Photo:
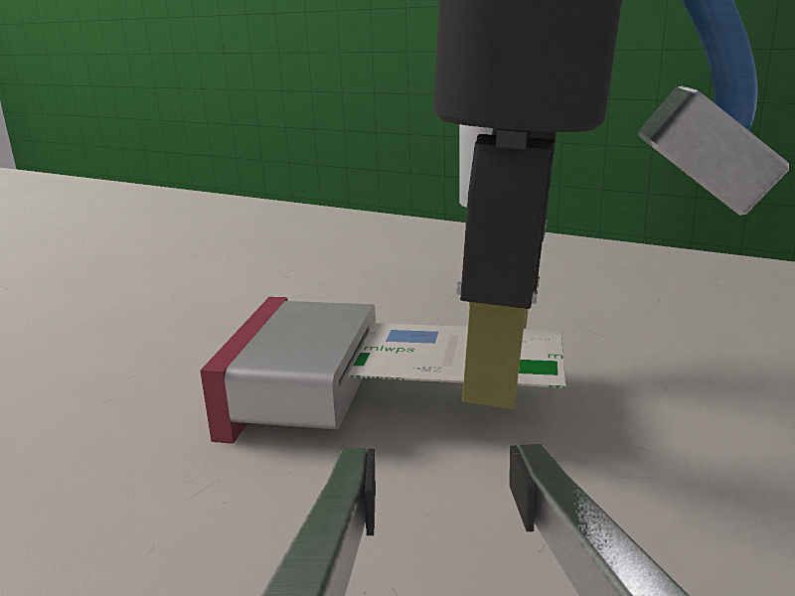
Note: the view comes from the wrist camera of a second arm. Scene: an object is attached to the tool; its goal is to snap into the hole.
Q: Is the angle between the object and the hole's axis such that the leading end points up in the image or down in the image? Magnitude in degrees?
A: Down, 0.4 degrees
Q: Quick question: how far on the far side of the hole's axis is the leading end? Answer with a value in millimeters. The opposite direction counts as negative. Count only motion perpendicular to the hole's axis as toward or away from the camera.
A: 2.3
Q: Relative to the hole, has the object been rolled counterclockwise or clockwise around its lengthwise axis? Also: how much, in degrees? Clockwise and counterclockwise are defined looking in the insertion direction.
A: Clockwise, 1.0 degrees
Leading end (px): x=362, y=348
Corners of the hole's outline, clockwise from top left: x=369, y=325, x=369, y=329, x=339, y=385, x=339, y=381
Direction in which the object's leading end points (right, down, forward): [-0.98, -0.03, 0.18]
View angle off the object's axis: 76.9 degrees
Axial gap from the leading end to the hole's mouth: 2.4 mm
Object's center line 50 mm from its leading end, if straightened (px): x=476, y=353
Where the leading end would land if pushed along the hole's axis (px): x=357, y=347
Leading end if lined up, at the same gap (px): x=361, y=353
